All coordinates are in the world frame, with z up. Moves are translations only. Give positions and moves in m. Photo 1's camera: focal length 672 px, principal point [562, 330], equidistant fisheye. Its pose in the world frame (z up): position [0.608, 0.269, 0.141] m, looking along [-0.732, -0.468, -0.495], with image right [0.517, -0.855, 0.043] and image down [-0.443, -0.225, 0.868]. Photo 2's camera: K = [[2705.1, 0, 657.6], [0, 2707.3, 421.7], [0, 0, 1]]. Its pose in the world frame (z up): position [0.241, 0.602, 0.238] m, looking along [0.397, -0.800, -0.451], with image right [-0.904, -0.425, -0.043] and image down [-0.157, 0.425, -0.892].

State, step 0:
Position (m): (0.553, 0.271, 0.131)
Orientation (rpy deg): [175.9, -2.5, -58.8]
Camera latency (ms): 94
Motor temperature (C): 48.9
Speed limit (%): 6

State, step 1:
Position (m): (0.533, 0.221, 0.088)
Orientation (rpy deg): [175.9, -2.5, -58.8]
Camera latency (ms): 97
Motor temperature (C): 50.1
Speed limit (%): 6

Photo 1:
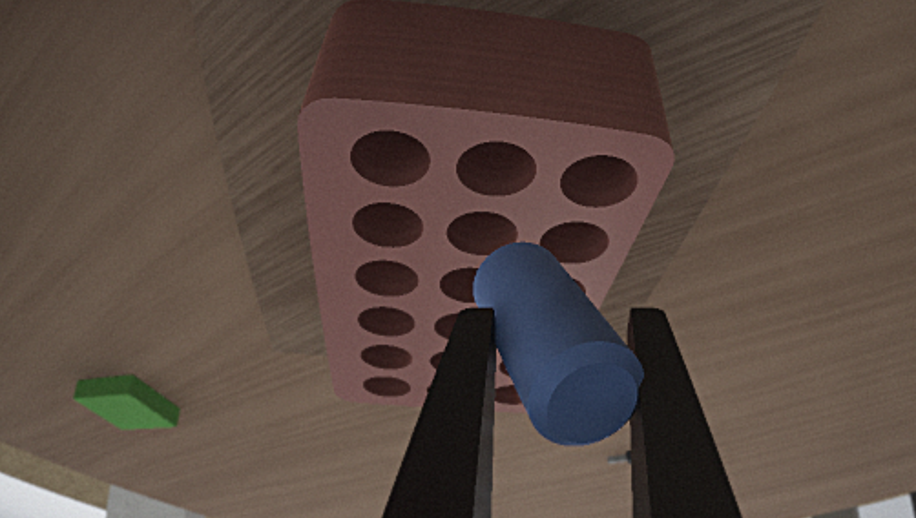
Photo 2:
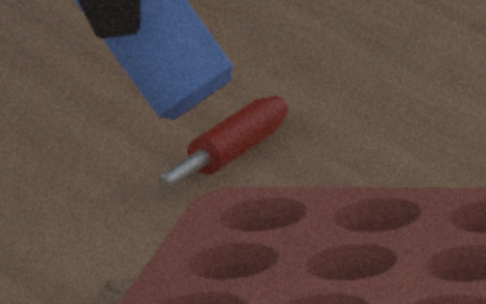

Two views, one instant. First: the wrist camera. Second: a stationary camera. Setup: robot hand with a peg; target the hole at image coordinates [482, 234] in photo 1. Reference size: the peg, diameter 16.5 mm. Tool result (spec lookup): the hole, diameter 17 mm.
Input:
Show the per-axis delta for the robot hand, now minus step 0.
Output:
(-0.020, -0.050, -0.043)
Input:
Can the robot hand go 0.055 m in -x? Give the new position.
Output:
(0.478, 0.221, 0.088)
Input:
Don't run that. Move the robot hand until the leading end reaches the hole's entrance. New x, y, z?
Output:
(0.508, 0.216, 0.058)
